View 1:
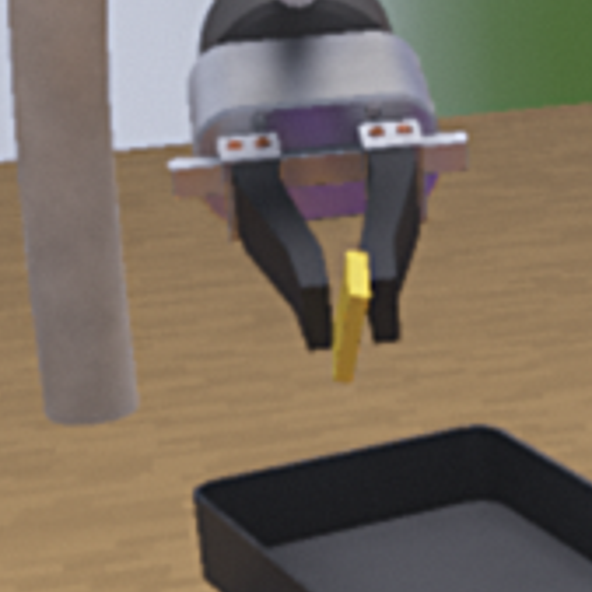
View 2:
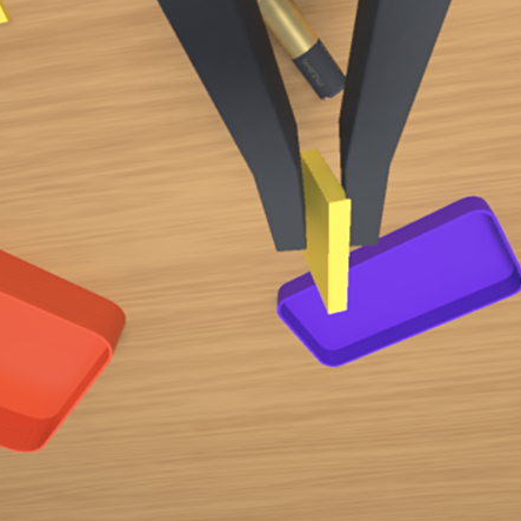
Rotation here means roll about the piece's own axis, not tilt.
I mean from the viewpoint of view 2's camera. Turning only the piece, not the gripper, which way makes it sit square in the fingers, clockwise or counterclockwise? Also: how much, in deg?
15.4° clockwise

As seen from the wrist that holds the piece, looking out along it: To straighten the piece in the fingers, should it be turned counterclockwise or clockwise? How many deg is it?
15.4° clockwise

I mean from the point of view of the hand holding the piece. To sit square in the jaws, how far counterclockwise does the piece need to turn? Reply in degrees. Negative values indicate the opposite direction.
-15.4
